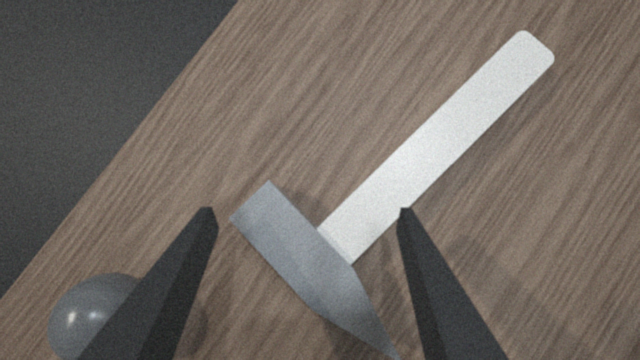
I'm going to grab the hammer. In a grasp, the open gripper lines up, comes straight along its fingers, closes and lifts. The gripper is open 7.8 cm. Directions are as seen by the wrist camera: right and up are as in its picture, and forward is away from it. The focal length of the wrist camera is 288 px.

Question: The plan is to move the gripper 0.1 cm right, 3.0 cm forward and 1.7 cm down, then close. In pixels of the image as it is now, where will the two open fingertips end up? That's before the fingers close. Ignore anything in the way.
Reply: [238, 241] and [384, 241]

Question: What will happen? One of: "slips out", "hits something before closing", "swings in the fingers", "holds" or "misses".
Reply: holds
